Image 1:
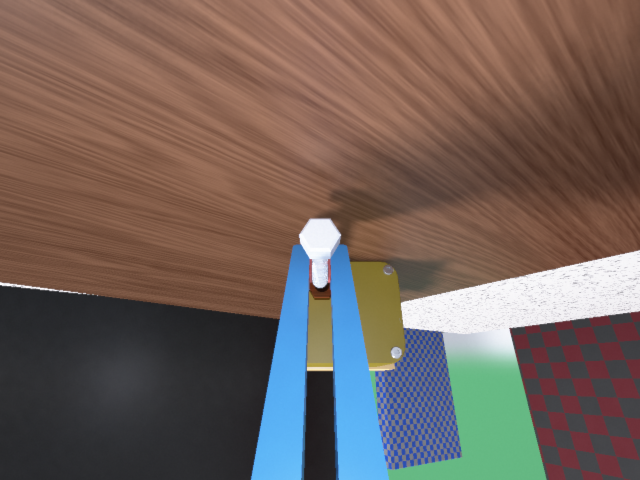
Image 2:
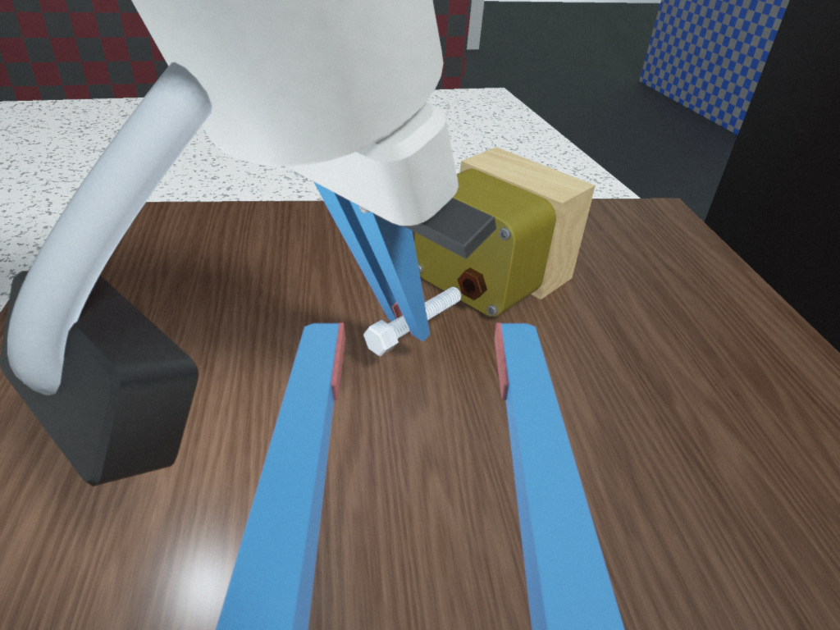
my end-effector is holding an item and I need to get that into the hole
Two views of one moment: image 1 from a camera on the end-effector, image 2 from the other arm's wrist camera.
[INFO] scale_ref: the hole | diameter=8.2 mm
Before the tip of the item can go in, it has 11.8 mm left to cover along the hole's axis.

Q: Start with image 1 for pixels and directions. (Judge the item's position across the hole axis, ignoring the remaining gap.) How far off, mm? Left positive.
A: 1.0 mm

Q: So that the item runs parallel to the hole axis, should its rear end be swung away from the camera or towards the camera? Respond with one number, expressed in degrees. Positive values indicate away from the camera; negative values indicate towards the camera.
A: 0.0
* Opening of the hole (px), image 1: [321, 284]
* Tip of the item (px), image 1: [320, 280]
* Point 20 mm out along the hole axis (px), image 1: [322, 273]
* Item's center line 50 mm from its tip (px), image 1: [320, 239]
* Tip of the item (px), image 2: [455, 294]
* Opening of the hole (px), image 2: [468, 286]
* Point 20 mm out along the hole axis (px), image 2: [442, 301]
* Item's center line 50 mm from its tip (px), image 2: [381, 337]
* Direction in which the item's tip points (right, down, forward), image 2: [0.68, -0.40, 0.61]
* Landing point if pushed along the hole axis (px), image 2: [470, 285]
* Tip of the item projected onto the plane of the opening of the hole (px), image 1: [320, 286]
